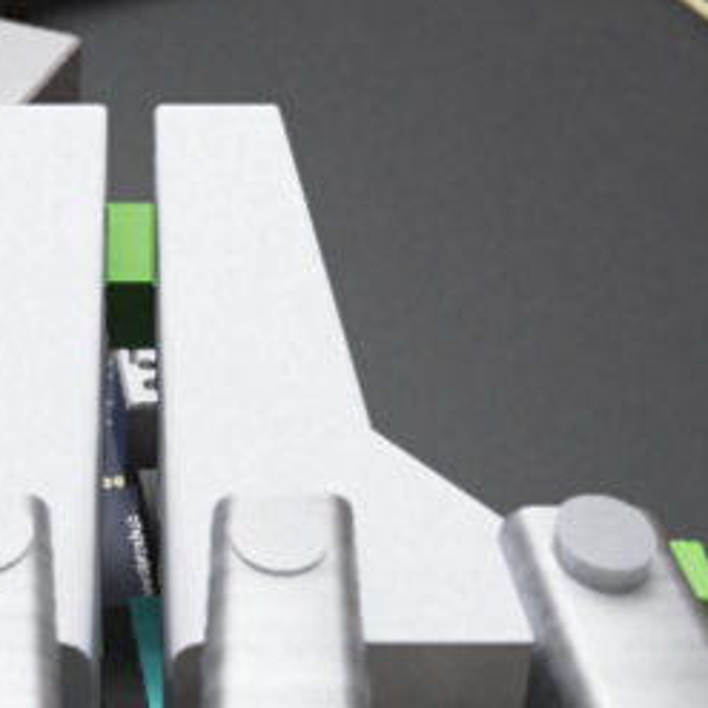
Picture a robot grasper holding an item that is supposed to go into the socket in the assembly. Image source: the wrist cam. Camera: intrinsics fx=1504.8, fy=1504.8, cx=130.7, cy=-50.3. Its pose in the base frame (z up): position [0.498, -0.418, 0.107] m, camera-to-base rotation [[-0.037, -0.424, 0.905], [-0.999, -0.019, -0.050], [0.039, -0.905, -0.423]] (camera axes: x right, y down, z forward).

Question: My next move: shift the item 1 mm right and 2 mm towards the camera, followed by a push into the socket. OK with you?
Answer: No. That move goes the wrong way. Tilt the item's tail end 33° away from the camera, pivoting on its lower end. Roll it 8° counterclockwise, as seen from its tail end. Shift the item 1 mm right and 2 mm away from the camera. Then guide it straight in.
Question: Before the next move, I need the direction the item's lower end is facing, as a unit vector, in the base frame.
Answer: [0.54, -0.07, -0.84]
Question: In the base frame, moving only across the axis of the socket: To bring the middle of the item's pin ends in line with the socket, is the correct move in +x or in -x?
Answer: +x
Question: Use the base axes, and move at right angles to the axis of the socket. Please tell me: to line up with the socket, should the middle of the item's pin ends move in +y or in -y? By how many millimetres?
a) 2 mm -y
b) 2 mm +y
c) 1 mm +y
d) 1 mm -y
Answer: a
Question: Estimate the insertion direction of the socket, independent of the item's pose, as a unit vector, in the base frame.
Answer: [0.00, 0.00, -1.00]
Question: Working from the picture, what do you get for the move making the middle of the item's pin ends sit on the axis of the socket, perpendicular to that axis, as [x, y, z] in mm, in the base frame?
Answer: [1.8, -1.6, 0.0]
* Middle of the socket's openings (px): (149, 374)
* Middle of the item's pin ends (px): (133, 344)
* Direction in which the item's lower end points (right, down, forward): [0.01, 0.53, 0.85]
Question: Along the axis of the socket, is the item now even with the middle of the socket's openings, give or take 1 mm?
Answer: No
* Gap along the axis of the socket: 5 mm
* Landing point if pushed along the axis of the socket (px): (131, 388)
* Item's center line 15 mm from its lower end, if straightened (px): (141, 192)
